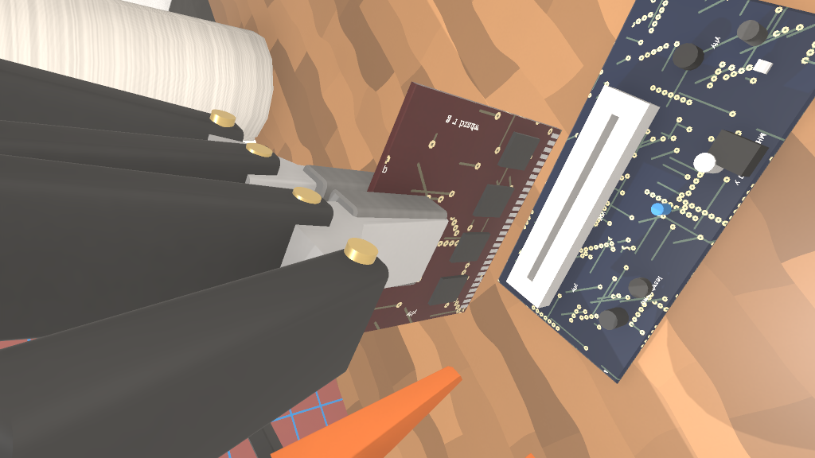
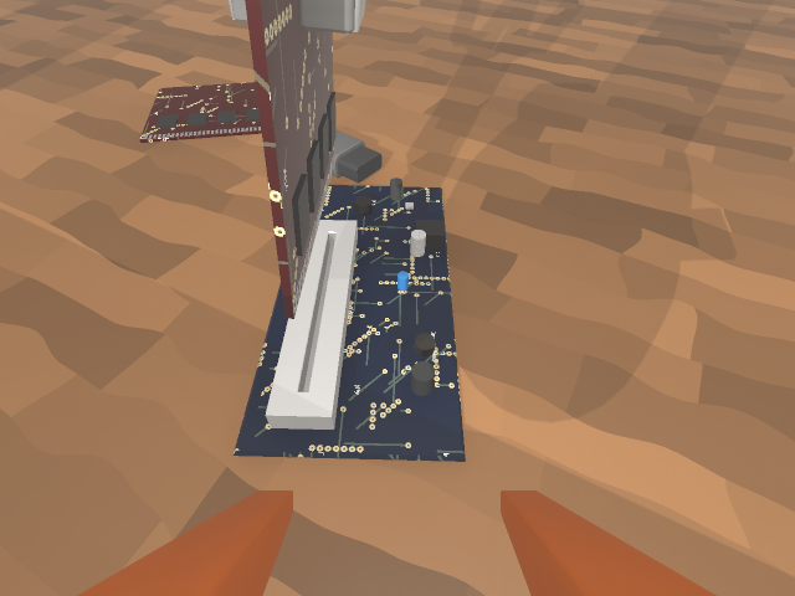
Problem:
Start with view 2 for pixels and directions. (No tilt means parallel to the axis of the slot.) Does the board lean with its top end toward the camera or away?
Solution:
away

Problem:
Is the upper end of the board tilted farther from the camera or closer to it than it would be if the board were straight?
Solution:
farther

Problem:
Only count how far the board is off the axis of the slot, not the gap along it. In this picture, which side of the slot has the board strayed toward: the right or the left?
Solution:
It has strayed toward the right.

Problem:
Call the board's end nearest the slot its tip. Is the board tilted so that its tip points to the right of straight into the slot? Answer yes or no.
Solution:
no

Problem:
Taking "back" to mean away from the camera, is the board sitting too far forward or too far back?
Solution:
too far forward

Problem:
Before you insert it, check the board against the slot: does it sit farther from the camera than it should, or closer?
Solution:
Closer

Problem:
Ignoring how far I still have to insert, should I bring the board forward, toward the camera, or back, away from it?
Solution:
I should bring it back.
